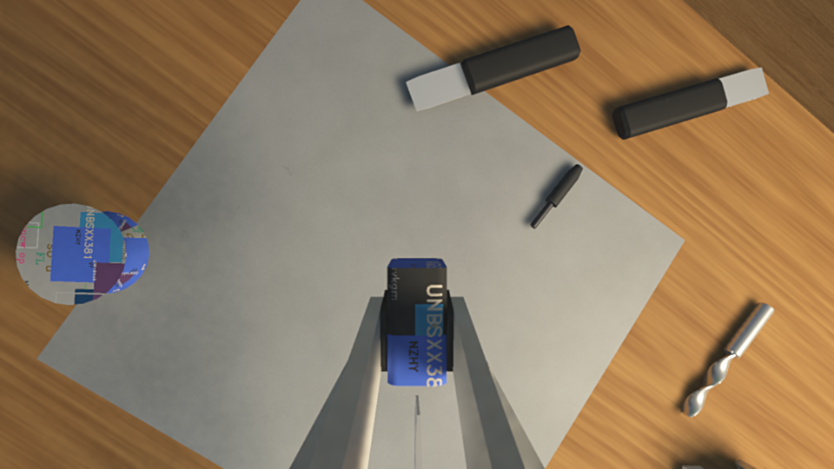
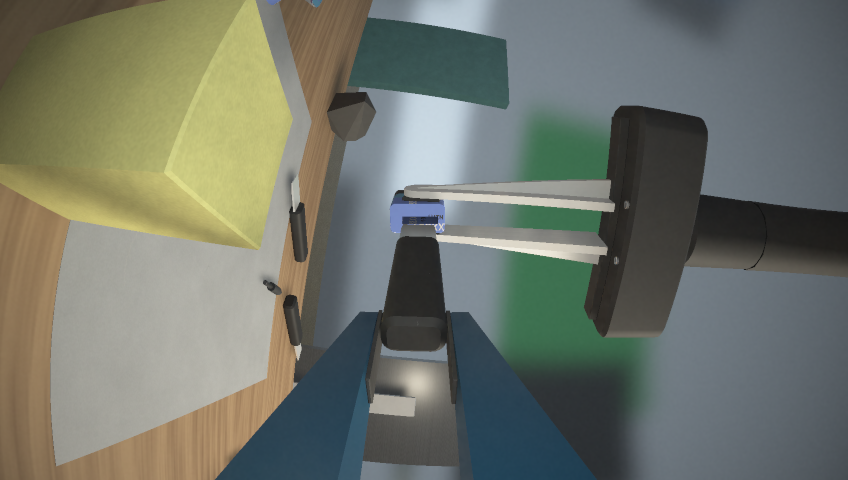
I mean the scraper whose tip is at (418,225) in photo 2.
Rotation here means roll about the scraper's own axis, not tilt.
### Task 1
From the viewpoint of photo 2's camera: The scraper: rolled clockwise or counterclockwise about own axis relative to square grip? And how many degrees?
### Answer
2° clockwise
